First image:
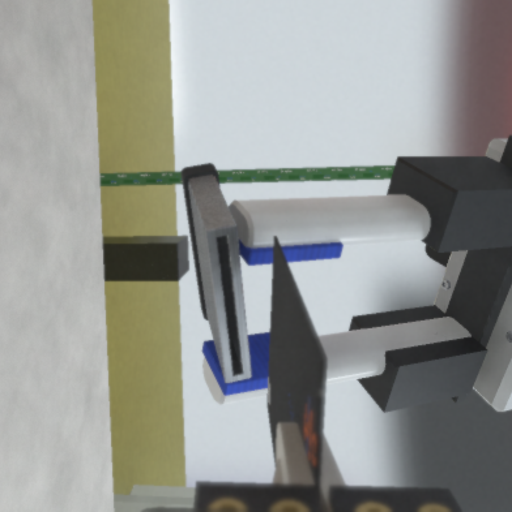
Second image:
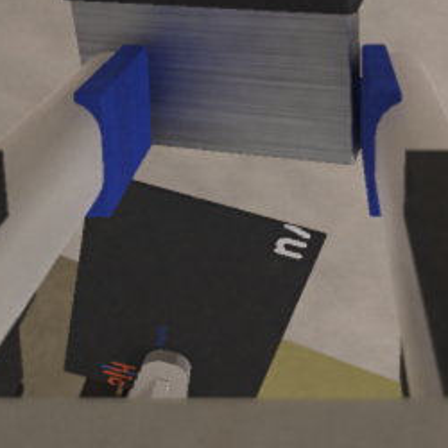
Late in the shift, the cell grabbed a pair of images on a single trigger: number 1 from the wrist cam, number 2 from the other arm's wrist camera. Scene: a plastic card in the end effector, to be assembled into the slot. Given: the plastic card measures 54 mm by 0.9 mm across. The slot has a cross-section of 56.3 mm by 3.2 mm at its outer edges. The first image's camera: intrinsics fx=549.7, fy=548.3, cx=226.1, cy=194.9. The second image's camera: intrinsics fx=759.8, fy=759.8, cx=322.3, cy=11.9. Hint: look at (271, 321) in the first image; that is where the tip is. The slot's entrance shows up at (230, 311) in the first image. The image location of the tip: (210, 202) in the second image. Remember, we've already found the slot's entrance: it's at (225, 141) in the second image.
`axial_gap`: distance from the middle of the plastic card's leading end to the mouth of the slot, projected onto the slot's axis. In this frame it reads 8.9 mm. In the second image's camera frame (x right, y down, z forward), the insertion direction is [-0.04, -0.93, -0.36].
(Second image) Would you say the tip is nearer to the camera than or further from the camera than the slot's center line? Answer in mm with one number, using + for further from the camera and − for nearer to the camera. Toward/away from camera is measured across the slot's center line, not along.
-9.9
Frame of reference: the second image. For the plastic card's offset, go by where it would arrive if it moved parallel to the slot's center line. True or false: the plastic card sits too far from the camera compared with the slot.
False
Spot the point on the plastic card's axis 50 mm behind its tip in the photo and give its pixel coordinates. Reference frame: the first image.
(289, 406)
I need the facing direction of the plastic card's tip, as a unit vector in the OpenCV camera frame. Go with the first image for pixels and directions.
[0.00, -0.14, 0.99]
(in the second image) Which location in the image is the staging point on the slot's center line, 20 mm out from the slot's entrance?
(232, 214)
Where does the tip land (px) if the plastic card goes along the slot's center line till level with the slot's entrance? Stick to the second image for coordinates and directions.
(206, 167)
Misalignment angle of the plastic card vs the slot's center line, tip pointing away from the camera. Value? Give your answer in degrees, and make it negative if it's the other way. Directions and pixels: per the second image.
-18
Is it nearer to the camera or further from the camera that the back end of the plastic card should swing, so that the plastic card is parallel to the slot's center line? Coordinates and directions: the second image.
nearer
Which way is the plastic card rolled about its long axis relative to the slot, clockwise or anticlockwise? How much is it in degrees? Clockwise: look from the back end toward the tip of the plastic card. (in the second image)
clockwise, 9 degrees
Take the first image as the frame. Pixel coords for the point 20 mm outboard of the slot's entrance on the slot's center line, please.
(245, 355)
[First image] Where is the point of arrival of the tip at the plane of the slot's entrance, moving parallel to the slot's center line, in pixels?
(263, 303)
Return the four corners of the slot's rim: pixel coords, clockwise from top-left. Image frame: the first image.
(216, 238), (227, 235), (242, 373), (233, 375)
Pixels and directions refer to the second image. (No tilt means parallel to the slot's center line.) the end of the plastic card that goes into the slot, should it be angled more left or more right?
left
